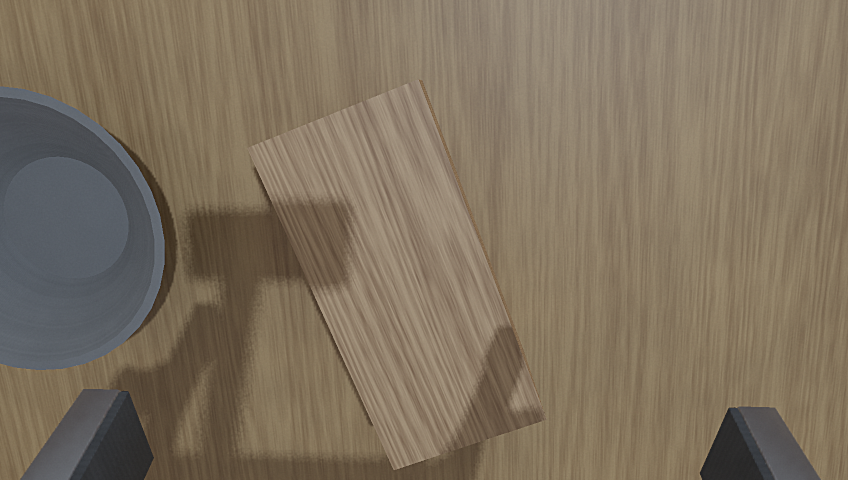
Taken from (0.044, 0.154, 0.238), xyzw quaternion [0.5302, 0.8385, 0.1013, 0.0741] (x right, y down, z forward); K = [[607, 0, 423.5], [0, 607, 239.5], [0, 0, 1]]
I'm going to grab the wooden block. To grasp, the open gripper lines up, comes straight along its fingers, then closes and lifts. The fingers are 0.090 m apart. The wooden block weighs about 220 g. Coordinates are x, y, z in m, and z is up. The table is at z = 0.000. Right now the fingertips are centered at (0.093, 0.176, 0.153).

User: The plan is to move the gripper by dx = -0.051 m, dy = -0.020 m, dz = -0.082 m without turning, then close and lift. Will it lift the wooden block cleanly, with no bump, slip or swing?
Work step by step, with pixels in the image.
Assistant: Open fingertips: (275, 75) and (613, 83)
Their height above the table: 0.071 m
Way in: clear.
Between the pads: nothing. They close 0.013 m short of it.
Answer: No
